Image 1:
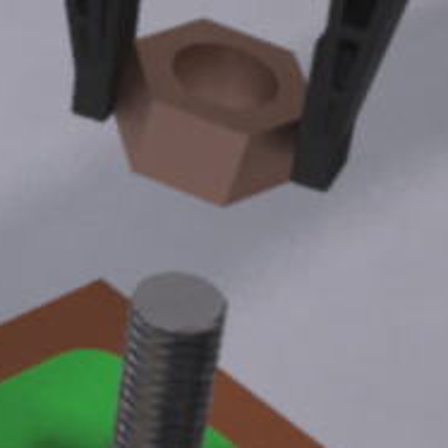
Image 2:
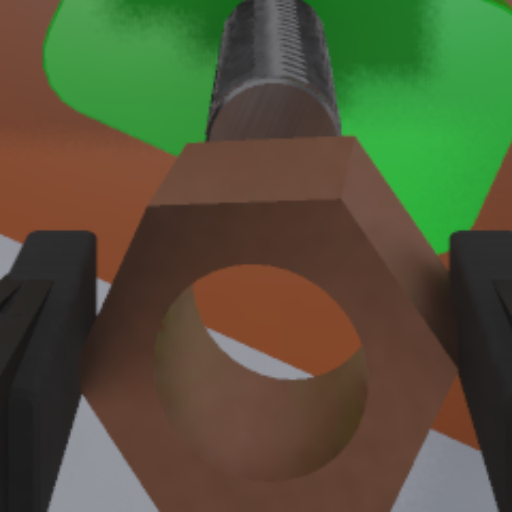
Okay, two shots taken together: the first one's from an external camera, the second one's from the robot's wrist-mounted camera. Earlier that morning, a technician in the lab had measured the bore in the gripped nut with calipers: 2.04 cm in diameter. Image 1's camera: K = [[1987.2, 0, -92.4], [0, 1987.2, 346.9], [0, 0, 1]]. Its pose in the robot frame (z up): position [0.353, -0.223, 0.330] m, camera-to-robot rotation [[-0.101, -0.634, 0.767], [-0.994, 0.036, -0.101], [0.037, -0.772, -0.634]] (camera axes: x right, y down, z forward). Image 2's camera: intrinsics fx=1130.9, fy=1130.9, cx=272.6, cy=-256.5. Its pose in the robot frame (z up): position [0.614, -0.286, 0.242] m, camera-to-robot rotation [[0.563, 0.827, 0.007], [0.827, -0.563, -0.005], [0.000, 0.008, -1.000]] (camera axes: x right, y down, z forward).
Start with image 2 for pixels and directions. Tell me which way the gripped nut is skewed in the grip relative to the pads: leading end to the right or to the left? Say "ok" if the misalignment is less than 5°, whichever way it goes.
right
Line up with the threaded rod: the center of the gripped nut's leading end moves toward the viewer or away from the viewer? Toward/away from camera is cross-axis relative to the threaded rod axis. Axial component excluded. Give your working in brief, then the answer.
Image 2: leading end at x=284, y=285, threaded rod at x=273, y=147
Image 1: leading end at x=201, y=146, threaded rod at x=180, y=299
Let g be the gap along the axis, d the offset away from image 2's camera, and s the offset to the right in image 2
s ≈ 1.2 mm
In image 2 it looks 14.1 mm out along the axis: 0.34 g + 0.94 d - 0.01 s = 14.1
In image 1 it looks 29.5 mm out along the axis: 0.8 g + 0.58 d + 0.17 s = 29.5
Solving: g = 34.9 mm, d = 2.4 mm
Answer: toward
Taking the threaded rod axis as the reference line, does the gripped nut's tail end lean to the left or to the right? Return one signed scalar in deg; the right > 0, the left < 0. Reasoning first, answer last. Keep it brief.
Leading end at x=284, y=285
10 mm back along its center line: x=270, y=333
If it were straight, that would be at x=285, y=334
The difference has a component of 14.9 px to the left
At about 10.04 px/mm, that's 14.9 / 10.04 = 1.5 mm
Its tail end leans asin(1.5 / 10) = 9° that way, so its leading end points to the right
Answer: -9
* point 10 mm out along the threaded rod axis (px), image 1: x=186, y=259
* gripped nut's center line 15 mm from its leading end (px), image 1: x=222, y=83
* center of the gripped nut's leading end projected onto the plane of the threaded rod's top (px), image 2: x=281, y=162
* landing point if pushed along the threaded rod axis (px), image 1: x=178, y=291
